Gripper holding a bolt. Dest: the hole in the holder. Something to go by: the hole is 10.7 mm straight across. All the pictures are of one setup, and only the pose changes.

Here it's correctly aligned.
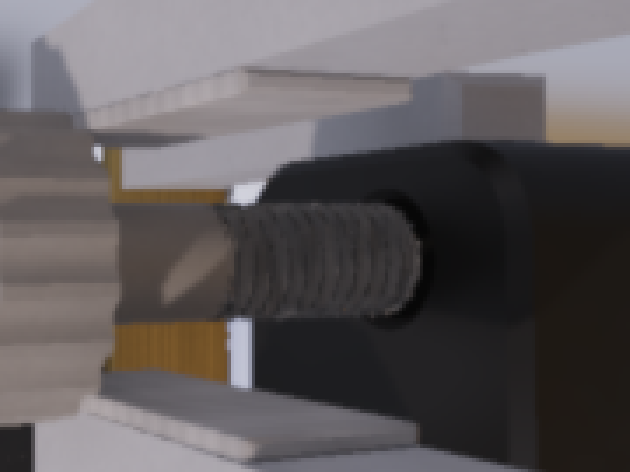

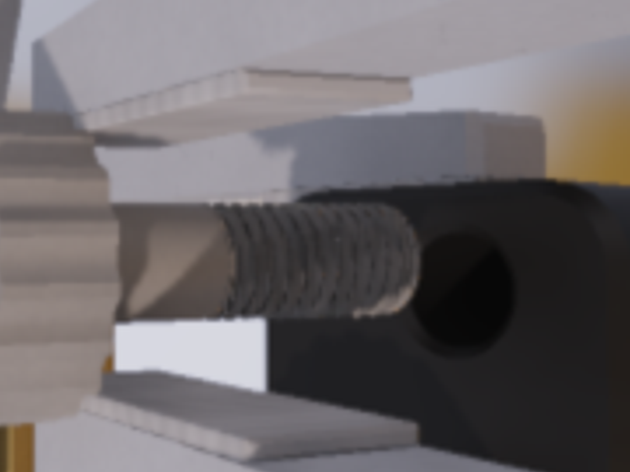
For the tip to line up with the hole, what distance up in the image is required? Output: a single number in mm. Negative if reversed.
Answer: -2.9
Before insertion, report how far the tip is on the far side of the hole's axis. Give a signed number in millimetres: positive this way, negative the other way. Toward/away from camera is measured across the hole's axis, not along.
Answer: 1.6
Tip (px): (384, 259)
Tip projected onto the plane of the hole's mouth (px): (436, 259)
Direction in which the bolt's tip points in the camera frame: [0.93, 0.00, 0.38]

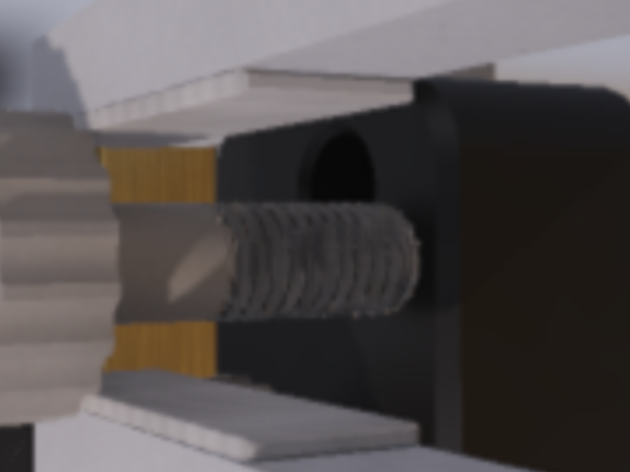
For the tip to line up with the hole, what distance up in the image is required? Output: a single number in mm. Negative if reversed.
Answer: 6.4
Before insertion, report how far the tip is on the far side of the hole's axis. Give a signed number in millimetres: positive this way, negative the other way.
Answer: -7.8
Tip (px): (384, 259)
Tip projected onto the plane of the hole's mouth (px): (386, 259)
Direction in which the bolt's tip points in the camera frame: [0.93, 0.00, 0.38]
